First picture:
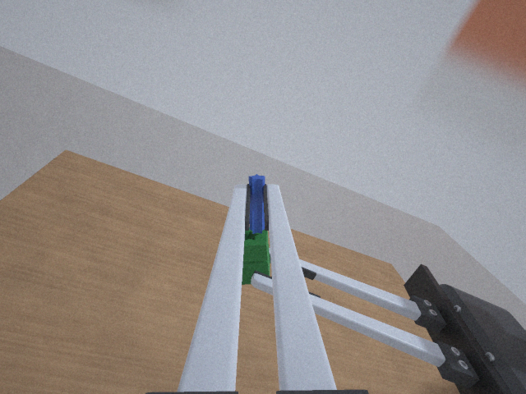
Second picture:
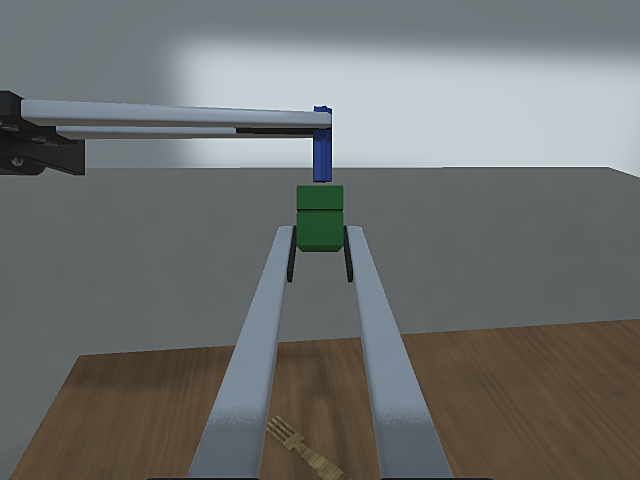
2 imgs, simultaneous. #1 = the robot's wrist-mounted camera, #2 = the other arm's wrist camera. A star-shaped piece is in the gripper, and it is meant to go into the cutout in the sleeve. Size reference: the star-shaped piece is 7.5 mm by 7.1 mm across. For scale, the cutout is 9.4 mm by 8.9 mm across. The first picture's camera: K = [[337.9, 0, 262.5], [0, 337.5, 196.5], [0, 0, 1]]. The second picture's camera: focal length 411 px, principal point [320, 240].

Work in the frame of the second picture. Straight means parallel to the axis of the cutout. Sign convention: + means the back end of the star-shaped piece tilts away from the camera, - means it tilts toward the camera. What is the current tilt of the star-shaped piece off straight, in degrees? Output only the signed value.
-5
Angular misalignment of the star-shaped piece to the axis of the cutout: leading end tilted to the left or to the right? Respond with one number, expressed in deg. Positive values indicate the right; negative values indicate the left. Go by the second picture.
0
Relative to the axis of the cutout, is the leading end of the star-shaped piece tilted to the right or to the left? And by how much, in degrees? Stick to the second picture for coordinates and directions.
0°
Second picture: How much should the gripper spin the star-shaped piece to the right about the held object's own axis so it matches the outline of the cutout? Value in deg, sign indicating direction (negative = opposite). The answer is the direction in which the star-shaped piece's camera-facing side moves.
-5
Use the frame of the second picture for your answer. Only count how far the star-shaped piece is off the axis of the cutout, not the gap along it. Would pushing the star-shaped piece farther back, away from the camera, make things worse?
No
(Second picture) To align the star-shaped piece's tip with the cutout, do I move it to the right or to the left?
left
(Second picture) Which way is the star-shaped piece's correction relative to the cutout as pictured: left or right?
Left
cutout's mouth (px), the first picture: [249, 235]
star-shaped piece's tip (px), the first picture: [257, 230]
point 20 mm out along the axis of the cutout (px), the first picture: [245, 199]
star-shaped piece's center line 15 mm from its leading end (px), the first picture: [257, 202]
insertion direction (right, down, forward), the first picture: [0.07, 0.91, 0.41]
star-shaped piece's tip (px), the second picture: [321, 181]
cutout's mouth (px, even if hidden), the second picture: [319, 189]
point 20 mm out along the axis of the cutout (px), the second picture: [319, 140]
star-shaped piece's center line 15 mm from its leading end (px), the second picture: [321, 142]
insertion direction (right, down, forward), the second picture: [0.00, 1.00, -0.08]
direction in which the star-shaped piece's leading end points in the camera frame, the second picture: [0.00, 1.00, 0.00]
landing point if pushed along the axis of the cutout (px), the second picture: [321, 187]
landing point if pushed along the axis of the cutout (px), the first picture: [257, 234]
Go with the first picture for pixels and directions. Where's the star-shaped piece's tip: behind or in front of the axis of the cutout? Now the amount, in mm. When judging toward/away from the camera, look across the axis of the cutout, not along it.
0.3 mm behind
